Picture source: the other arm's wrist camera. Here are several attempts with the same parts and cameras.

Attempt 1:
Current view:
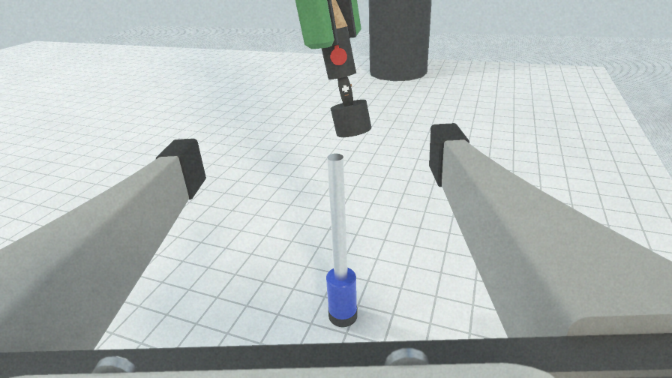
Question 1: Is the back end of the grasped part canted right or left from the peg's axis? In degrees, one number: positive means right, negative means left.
-10

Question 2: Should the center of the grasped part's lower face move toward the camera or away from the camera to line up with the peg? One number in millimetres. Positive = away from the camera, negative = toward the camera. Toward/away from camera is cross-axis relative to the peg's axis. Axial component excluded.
-14.0

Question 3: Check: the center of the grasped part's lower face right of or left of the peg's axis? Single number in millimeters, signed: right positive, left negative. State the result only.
+8.0
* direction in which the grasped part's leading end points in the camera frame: [0.22, 0.91, 0.34]
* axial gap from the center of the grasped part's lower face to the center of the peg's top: 4.1 mm

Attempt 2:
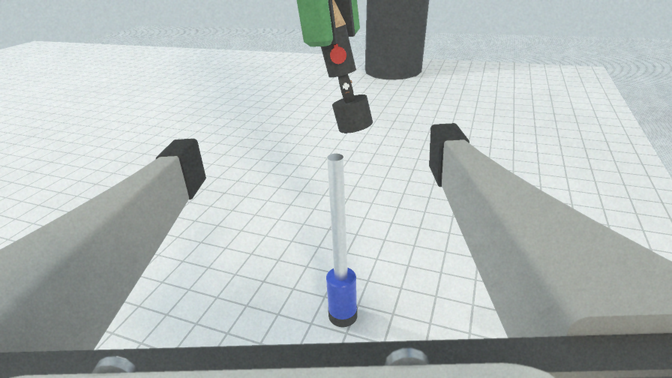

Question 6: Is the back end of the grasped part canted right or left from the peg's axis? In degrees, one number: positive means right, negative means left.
-12

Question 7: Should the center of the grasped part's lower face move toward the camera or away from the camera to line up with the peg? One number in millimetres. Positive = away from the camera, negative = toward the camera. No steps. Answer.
-19.2

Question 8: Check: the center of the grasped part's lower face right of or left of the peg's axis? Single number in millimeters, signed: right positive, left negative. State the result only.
+8.9
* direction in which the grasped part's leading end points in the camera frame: [0.26, 0.88, 0.40]
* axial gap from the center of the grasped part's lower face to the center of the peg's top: 4.1 mm

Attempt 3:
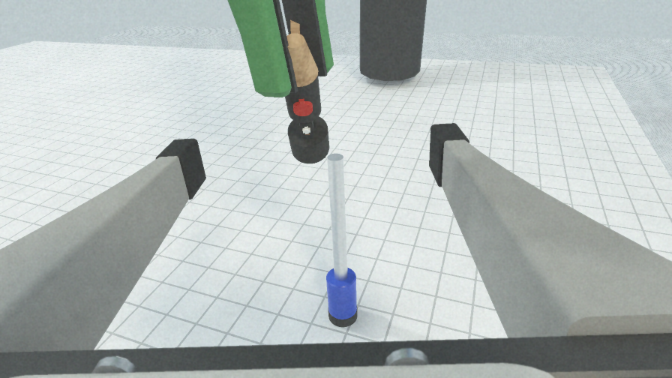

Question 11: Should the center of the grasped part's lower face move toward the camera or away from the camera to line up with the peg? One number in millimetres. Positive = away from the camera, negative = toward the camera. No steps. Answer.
-2.0

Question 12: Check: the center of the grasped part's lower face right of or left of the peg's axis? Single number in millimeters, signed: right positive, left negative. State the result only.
-9.4
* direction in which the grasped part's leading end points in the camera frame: [0.04, 0.48, 0.87]
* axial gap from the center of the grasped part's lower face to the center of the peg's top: 3.6 mm

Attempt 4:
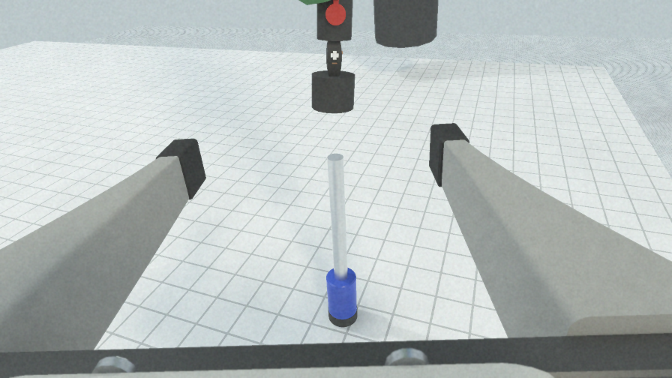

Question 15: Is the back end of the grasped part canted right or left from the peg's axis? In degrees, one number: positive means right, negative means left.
+4

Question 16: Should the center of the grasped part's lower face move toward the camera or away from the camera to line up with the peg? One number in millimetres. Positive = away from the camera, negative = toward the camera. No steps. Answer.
+4.4
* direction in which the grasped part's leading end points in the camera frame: [-0.02, 0.90, 0.44]
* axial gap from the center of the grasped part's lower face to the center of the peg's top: 22.0 mm

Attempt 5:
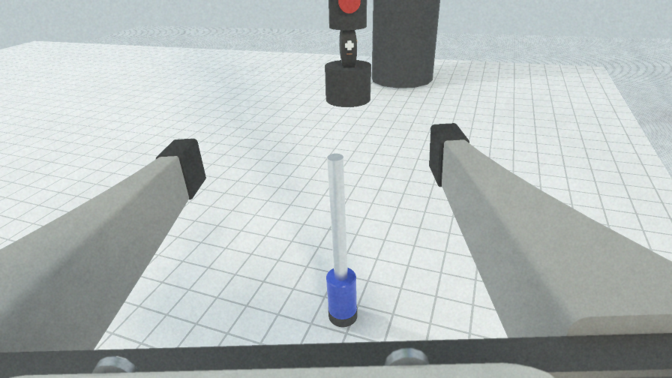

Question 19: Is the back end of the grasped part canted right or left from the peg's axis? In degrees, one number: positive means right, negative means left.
+1

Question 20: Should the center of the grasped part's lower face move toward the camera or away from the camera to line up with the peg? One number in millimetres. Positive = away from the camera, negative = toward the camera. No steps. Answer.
+10.7

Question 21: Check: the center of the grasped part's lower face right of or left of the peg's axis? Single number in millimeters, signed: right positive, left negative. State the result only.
+5.4
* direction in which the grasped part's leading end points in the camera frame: [0.03, 0.87, 0.50]
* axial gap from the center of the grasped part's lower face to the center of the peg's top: 26.8 mm

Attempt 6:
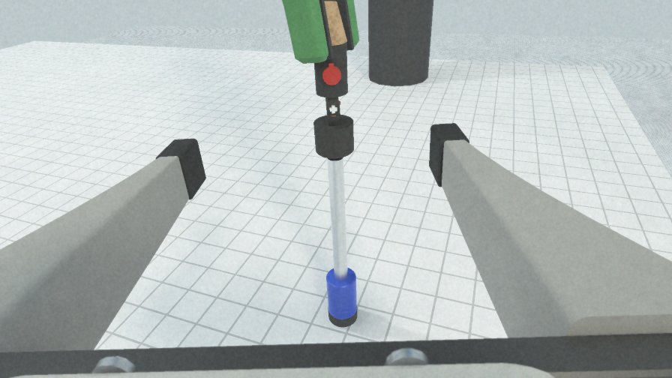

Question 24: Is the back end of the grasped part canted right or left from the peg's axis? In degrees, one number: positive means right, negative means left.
0

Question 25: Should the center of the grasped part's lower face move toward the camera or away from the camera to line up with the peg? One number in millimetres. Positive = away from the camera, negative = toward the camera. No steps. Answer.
0.0

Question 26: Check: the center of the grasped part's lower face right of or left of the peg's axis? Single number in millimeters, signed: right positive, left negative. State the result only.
0.0
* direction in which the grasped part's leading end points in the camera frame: [0.05, 0.84, 0.53]
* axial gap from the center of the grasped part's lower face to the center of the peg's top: 3.2 mm

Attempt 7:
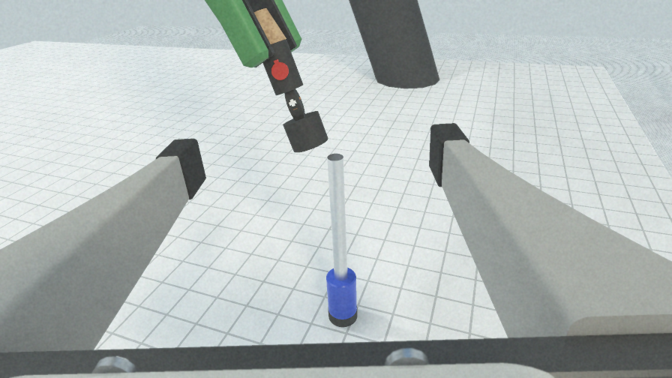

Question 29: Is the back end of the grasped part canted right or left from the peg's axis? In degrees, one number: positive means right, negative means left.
-17

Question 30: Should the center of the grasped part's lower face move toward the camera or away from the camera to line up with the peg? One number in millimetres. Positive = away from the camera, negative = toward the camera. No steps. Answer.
-6.2

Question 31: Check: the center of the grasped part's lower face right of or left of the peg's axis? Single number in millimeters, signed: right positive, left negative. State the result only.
-9.2
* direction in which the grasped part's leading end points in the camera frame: [0.34, 0.89, 0.31]
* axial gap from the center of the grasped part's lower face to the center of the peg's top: 2.8 mm

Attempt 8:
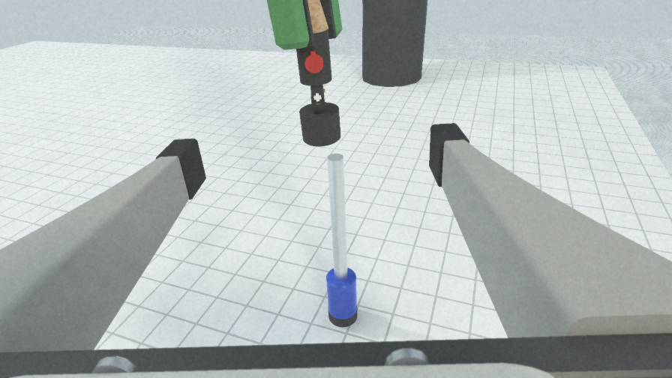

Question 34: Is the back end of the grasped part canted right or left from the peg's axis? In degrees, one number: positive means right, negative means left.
-2

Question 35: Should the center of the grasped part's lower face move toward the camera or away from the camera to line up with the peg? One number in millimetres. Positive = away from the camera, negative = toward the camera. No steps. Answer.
-3.3

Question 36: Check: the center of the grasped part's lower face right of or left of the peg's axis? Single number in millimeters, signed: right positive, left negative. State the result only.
-4.8
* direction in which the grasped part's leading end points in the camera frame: [0.08, 0.83, 0.56]
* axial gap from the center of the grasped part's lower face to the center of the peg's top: 7.1 mm
